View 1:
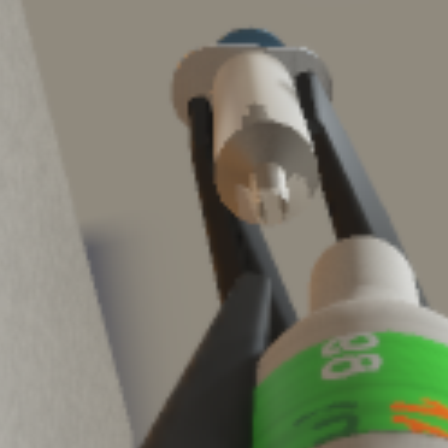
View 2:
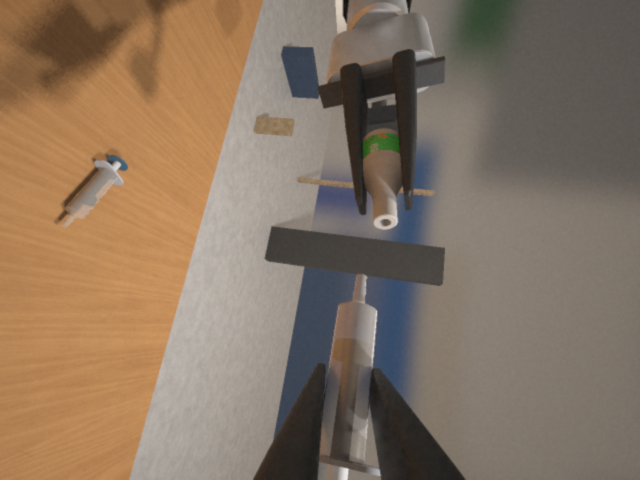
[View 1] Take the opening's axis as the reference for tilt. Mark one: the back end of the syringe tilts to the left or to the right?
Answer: left
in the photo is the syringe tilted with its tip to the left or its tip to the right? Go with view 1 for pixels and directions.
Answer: right
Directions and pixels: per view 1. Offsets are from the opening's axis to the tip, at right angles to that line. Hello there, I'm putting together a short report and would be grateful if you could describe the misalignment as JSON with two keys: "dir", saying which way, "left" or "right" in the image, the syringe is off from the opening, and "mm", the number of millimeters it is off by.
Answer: {"dir": "left", "mm": 11}
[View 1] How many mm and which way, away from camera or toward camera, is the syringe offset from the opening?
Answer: 2 mm away from the camera.
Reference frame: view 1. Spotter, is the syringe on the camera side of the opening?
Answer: No
